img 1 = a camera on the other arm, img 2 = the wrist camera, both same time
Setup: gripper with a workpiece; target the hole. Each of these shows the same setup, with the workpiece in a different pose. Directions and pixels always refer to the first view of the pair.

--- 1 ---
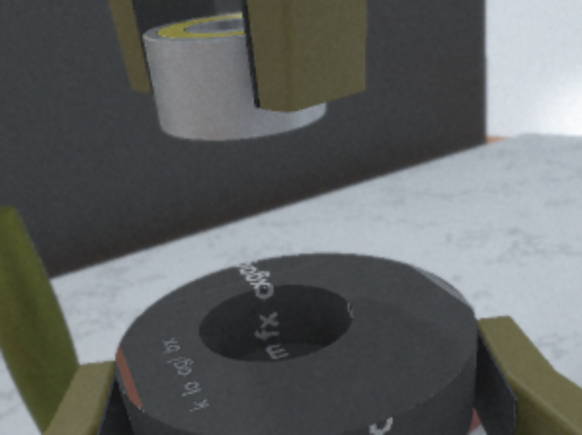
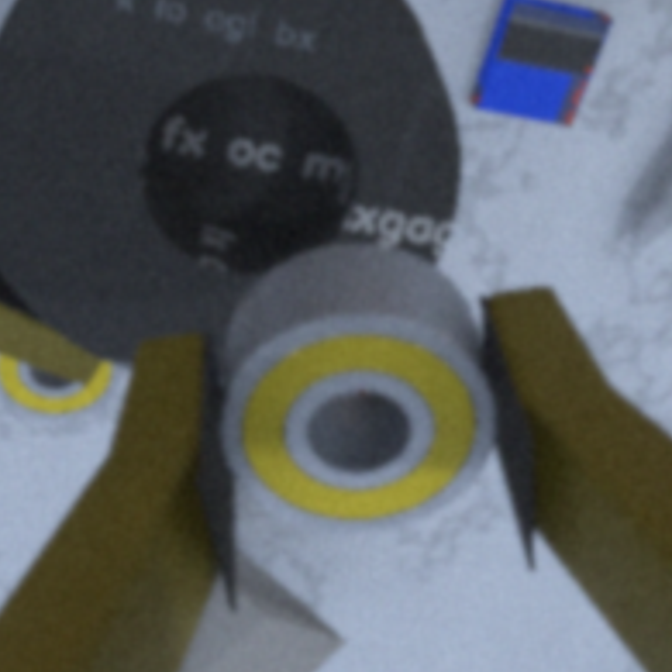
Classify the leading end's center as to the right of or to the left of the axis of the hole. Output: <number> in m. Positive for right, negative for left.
-0.0007
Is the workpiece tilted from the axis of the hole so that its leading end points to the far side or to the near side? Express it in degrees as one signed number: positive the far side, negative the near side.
+1.6

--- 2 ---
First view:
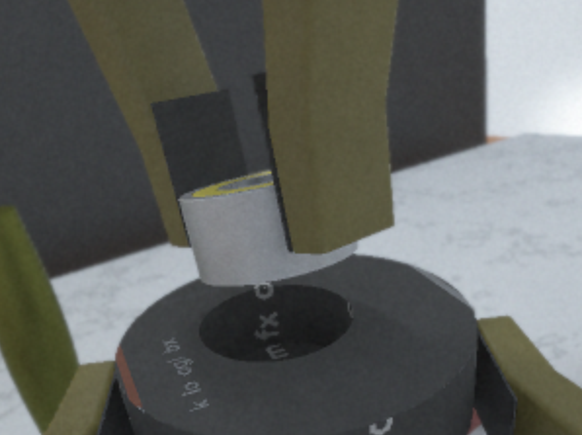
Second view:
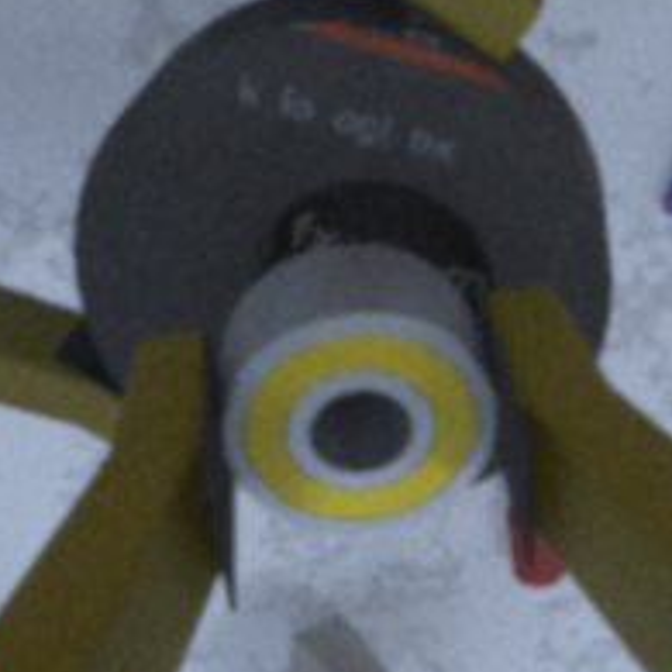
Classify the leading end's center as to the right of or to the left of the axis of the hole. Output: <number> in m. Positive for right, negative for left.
+0.0024
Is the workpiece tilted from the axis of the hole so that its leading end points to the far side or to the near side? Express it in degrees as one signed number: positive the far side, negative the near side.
-11.6

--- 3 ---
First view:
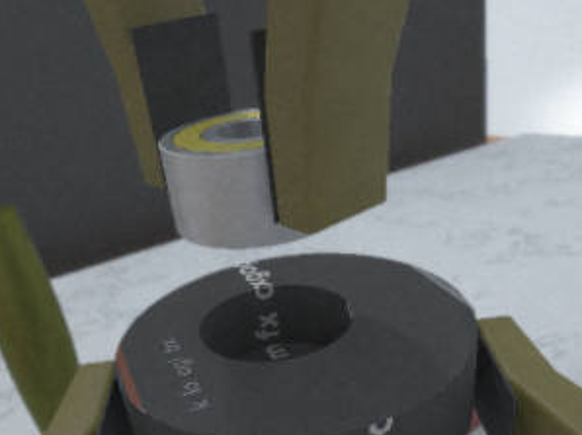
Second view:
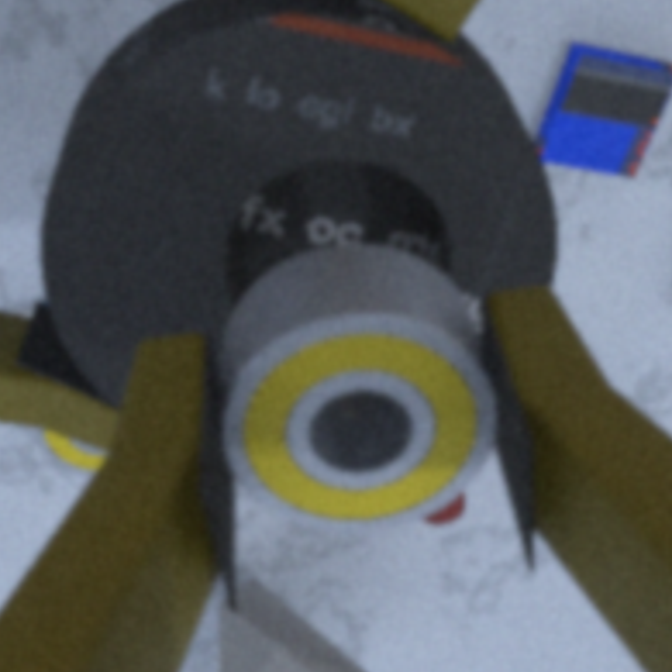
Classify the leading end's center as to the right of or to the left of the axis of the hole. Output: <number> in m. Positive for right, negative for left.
0.0000
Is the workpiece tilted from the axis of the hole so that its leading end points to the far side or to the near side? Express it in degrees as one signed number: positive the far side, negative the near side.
0.0
